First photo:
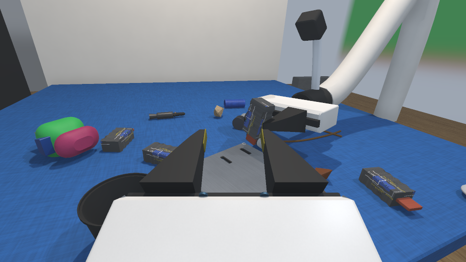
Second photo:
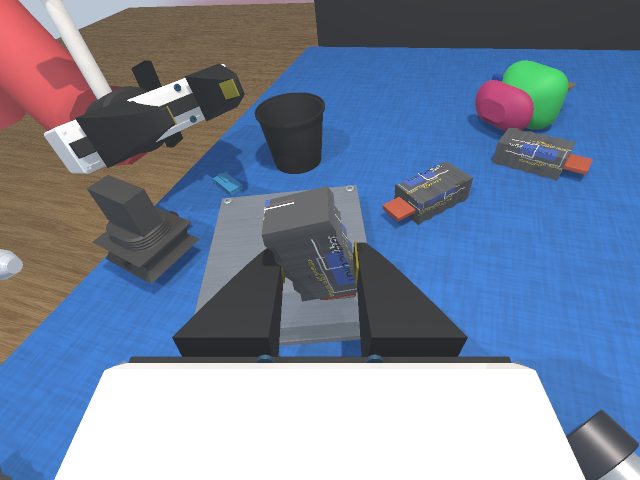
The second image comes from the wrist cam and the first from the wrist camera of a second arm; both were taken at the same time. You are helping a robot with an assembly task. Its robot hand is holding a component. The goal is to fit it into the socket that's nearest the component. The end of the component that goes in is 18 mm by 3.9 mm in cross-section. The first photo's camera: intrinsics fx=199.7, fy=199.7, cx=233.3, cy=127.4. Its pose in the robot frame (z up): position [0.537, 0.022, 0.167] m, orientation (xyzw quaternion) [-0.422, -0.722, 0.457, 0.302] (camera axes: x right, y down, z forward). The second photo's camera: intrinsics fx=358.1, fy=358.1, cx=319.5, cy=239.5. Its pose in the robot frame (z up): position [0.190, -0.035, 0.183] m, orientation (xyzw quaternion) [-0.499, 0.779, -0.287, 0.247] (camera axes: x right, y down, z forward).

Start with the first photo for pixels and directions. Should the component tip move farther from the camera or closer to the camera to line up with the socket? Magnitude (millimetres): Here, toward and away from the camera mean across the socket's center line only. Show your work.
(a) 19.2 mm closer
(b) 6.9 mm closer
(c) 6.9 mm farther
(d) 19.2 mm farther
The first photo: tip at x=250, y=141, socket at x=245, y=151
The second photo: tip at x=337, y=294, socket at x=337, y=294
Let g be the gap along the axis, d the offset away from the first photo's camera, and s the offset to the right in the first photo
s ≈ 5.9 mm
In the first photo it looks 14.2 mm out along the axis: 0.87 g + 0.5 d - 0.01 s = 14.2
In the second photo it looks -0.2 mm out along the axis: 0.58 g - 0.62 d - 0.53 s = -0.2
Solving: g = 12.4 mm, d = 6.9 mm
Answer: b

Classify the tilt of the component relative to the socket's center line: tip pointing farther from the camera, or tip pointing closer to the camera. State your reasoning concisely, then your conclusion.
If it were straight, the component would be seen about 63° from end-on
It's seen about 59° from end-on
Its back end leans 63 - 59 = 4° closer to the camera, so its tip points farther from the camera
Answer: farther

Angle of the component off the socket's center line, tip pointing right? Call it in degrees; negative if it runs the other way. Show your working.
Tip at x=250, y=141
50 mm back along its center line: x=260, y=111
If it were straight, that would be at x=253, y=109
The difference has a component of 7.1 px right
At about 0.74 px/mm, that's 7.1 / 0.74 = 9.6 mm
Its back end leans asin(9.6 / 50) = 11° that way, so its tip points left
Answer: -11

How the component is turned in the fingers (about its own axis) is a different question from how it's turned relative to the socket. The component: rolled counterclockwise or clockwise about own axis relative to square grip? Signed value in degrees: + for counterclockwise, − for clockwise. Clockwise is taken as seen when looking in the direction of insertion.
+1

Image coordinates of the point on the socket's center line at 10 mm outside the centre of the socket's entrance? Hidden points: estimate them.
x=245, y=145

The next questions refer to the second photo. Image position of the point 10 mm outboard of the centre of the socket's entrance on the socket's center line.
x=336, y=283

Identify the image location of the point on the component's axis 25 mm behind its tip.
x=324, y=267

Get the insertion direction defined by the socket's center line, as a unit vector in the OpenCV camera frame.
[0.10, 0.69, 0.71]

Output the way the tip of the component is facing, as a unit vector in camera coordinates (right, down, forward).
[0.29, 0.61, 0.74]

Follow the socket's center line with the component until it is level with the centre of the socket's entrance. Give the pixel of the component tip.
x=339, y=308

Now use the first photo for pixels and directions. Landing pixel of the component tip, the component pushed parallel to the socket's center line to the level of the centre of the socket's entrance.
x=249, y=149
